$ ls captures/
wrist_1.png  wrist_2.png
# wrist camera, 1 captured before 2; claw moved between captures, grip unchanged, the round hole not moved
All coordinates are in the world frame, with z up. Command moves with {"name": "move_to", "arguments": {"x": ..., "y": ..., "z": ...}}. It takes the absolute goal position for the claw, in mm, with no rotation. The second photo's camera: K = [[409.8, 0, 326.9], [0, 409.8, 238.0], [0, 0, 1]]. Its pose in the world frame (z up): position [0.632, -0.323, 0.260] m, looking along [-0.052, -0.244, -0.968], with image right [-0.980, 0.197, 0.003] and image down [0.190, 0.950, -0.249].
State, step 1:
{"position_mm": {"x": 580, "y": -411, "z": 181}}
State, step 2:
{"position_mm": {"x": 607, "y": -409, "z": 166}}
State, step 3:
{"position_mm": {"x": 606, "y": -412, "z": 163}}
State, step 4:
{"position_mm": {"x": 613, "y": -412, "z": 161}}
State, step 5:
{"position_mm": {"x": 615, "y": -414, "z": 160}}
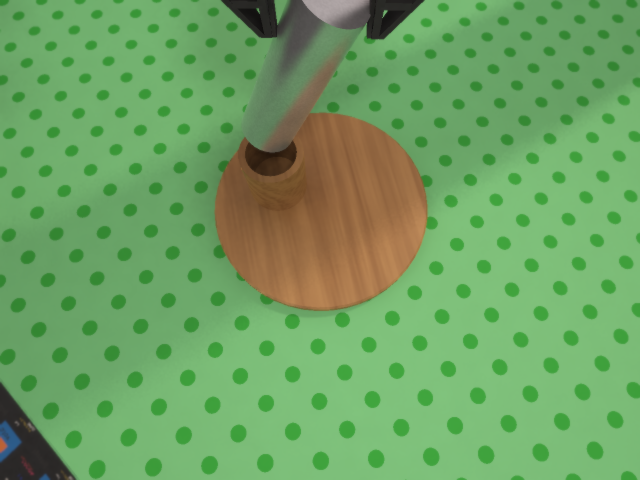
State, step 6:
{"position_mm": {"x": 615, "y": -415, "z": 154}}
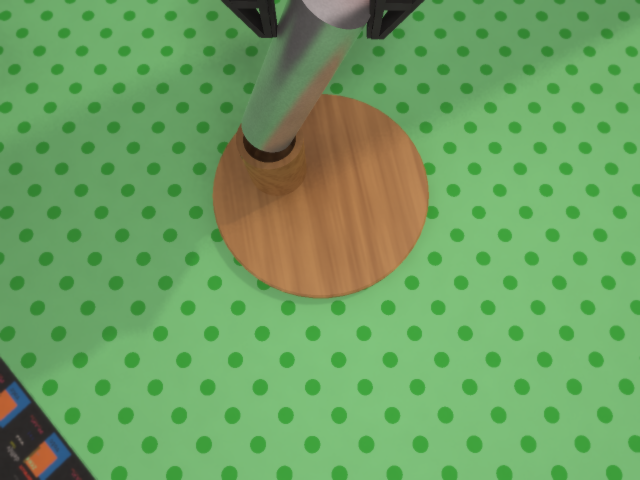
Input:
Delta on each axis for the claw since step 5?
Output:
{"x": 0, "y": -1, "z": -6}

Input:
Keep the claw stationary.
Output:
{"name": "move_to", "arguments": {"x": 615, "y": -415, "z": 154}}
